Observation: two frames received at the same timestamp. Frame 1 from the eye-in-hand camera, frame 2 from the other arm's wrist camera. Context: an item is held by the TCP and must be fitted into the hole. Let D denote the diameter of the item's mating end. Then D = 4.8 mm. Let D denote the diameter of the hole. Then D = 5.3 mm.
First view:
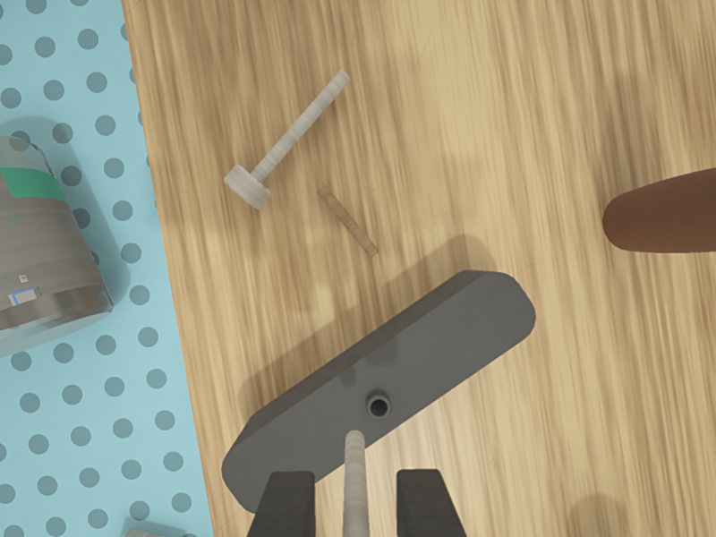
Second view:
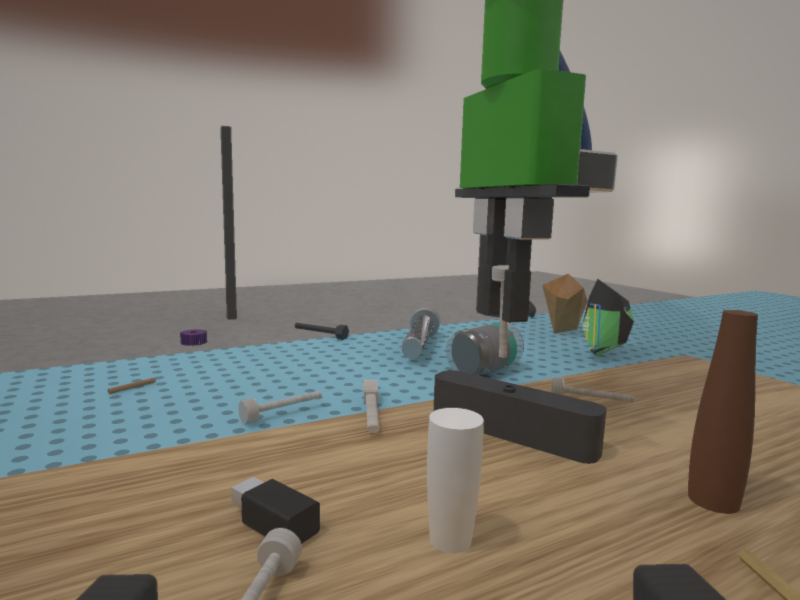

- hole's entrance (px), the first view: (378, 407)
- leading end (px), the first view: (354, 439)
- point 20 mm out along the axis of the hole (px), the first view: (384, 438)
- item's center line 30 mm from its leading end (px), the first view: (356, 522)
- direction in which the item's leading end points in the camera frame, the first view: [-0.01, -0.06, 1.00]
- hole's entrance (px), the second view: (509, 386)
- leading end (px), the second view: (502, 356)
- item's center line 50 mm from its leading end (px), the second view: (505, 276)
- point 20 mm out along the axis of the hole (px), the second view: (511, 355)
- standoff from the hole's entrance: 17 mm
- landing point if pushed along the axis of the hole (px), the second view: (501, 383)
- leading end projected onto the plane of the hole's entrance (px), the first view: (354, 412)
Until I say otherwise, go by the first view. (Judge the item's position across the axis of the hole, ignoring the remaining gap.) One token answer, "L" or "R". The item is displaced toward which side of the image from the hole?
L
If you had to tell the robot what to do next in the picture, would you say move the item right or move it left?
I'd say move it right.
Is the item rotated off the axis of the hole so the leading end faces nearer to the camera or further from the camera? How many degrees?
nearer, 2 degrees
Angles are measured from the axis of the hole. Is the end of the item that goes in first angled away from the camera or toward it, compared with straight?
toward
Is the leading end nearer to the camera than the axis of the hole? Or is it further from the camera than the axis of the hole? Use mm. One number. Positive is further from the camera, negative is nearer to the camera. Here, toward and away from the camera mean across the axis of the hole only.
1
